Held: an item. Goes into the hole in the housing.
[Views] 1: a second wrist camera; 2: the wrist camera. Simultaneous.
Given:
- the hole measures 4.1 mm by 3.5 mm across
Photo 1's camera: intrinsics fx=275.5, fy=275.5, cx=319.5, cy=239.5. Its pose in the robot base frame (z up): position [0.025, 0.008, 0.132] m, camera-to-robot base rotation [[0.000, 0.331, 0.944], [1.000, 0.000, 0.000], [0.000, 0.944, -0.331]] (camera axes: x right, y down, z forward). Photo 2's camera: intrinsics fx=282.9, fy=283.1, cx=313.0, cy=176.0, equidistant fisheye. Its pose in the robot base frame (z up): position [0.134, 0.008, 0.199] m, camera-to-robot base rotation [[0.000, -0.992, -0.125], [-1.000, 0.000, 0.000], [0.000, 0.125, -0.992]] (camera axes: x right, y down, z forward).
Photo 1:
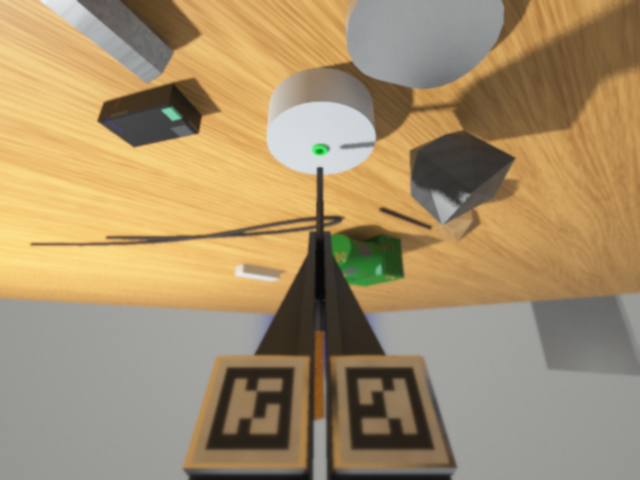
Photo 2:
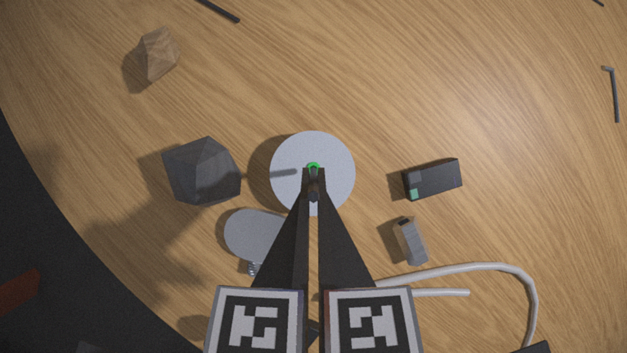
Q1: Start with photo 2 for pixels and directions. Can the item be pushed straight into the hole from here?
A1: Yes. It's lined up and straight, so slide it straight in.
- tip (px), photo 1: (320, 168)
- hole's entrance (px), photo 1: (320, 151)
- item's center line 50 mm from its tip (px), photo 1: (320, 293)
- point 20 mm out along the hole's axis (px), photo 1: (320, 194)
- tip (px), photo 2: (313, 170)
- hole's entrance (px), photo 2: (313, 168)
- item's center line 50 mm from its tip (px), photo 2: (313, 188)
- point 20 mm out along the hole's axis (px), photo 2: (313, 173)
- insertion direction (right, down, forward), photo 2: [0.00, -0.12, 0.99]
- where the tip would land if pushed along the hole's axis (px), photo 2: (313, 168)
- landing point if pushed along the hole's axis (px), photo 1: (320, 151)
